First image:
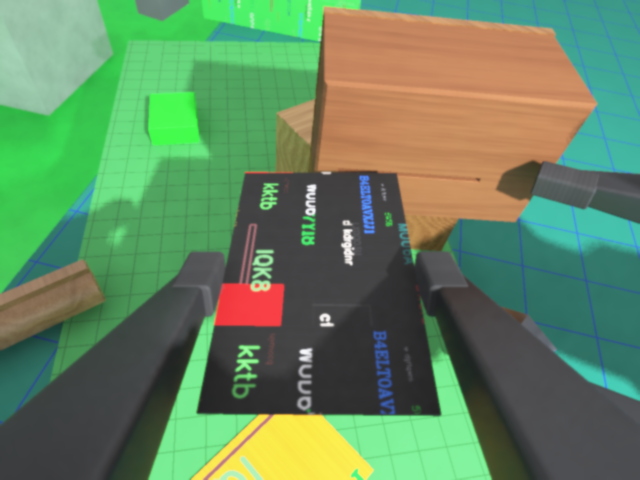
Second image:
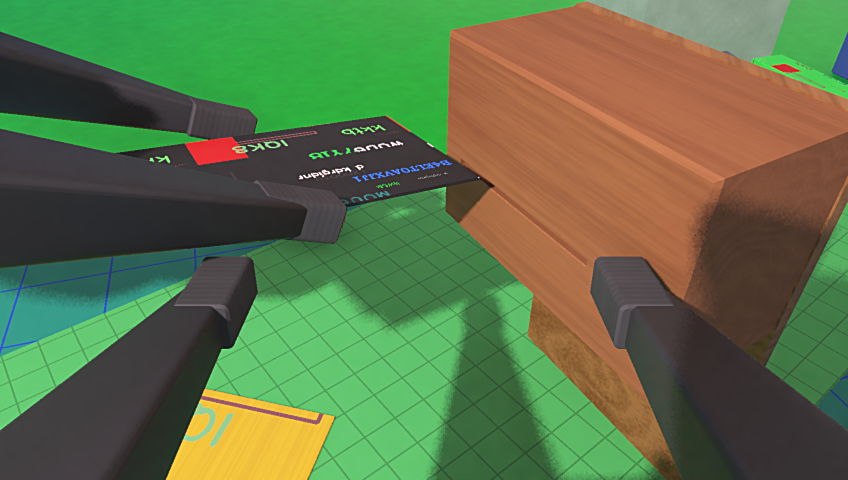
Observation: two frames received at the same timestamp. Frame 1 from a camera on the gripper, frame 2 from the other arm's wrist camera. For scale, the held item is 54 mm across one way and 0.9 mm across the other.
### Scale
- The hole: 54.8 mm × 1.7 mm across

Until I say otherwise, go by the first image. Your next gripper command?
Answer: Tilt the held item's rear end 6° further from the camera, pivoting on its tip. Roll it 5° clockwise, as seen from its rear end. Move the held item 32.2 mm to the right and 12.2 mm further from the camera. Then slide it straight in.
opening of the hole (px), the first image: (409, 175)
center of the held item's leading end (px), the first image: (320, 173)
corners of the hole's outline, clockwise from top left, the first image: (339, 168), (478, 178), (477, 182), (339, 171)
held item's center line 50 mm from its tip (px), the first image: (319, 284)
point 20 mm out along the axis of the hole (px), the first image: (416, 215)
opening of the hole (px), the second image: (515, 206)
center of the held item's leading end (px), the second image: (428, 144)
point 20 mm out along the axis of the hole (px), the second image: (451, 228)
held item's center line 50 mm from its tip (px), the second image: (260, 172)
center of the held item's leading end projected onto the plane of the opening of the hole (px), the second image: (448, 138)
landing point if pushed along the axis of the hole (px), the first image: (321, 159)
